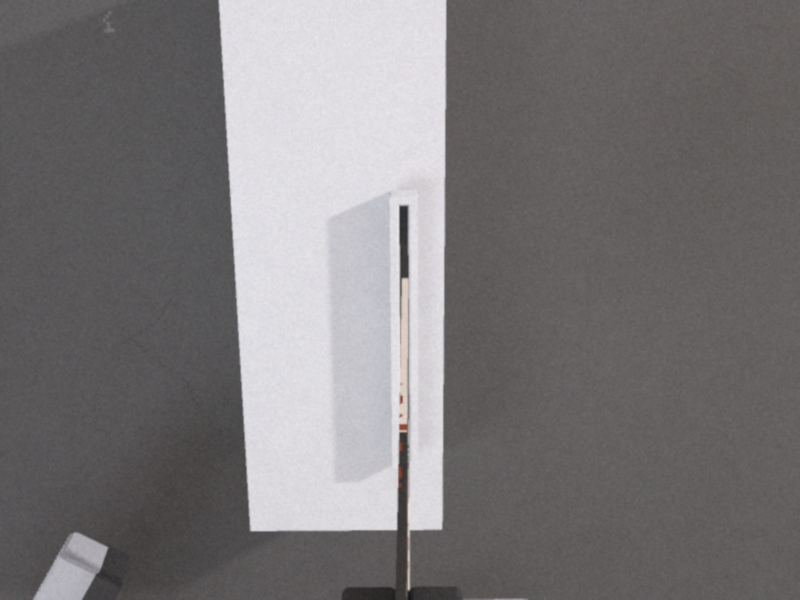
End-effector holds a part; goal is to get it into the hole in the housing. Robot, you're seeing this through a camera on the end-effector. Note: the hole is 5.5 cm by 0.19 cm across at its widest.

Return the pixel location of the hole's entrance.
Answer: (404, 338)

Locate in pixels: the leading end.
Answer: (406, 390)

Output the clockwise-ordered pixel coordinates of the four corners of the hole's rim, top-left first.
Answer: (398, 208), (408, 208), (409, 458), (400, 458)

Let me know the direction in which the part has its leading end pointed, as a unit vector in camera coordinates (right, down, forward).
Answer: [0.01, -0.46, 0.89]

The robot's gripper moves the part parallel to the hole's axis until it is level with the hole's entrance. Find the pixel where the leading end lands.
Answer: (405, 317)

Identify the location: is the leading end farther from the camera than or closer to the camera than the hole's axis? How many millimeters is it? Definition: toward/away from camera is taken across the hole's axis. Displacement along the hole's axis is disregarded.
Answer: Closer, 4.4 mm

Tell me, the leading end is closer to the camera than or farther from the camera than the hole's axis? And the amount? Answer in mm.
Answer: Closer, 4.4 mm

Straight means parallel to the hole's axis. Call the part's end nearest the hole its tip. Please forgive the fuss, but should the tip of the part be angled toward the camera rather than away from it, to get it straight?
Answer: No

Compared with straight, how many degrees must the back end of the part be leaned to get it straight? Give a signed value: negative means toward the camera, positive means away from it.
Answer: -10°

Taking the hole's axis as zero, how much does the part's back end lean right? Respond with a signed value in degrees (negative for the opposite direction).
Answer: -1

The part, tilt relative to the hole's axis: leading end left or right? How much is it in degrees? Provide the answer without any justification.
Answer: Right, 1 degree

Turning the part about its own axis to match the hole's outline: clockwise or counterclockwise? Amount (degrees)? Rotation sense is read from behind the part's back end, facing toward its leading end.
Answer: 0 degrees

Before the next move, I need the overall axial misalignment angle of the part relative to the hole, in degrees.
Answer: 10 degrees
